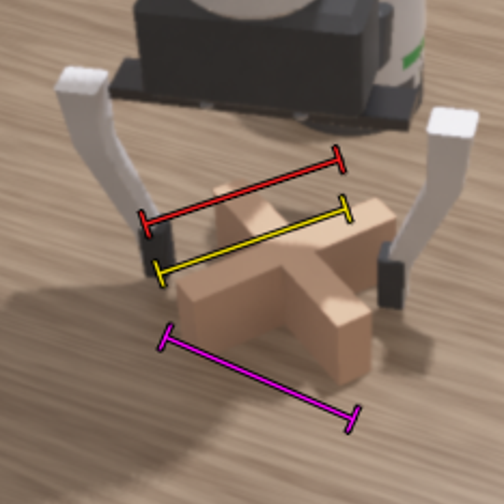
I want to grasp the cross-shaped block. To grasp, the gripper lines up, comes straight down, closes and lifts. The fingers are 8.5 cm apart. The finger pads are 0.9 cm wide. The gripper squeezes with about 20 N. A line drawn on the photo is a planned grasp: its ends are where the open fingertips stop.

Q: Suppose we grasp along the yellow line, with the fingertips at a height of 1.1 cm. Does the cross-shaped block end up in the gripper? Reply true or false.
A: true
